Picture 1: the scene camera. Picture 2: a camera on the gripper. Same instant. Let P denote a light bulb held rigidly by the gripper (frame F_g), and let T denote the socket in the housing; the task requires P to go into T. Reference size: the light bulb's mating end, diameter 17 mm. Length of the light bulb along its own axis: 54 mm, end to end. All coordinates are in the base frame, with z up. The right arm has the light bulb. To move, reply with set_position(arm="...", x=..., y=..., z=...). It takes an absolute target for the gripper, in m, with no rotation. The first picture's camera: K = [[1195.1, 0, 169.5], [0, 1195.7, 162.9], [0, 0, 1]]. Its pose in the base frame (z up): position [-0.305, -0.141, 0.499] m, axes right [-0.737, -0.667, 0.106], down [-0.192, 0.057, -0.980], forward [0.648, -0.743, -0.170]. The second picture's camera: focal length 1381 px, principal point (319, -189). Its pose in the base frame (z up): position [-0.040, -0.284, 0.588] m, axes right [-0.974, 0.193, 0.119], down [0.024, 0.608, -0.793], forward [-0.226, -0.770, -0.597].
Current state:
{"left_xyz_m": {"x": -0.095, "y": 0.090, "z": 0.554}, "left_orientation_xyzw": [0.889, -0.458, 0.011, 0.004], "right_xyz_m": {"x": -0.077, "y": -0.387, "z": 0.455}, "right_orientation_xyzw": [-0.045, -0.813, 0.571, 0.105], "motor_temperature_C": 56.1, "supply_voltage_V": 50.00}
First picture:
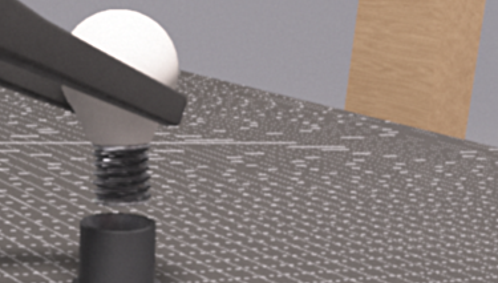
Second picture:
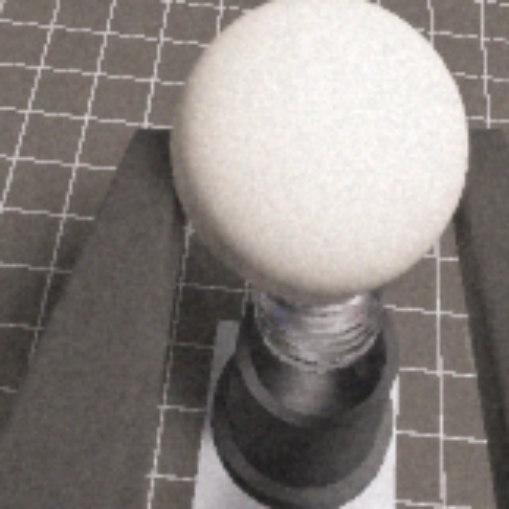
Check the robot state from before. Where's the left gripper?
{"x": -0.095, "y": 0.090, "z": 0.554}
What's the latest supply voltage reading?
50.00 V
